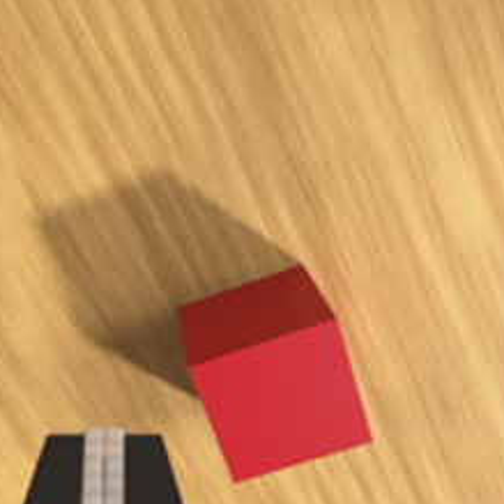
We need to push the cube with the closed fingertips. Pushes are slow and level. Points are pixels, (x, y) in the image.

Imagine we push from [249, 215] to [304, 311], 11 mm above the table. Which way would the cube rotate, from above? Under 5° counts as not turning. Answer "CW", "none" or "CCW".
CW

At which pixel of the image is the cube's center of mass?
[269, 370]
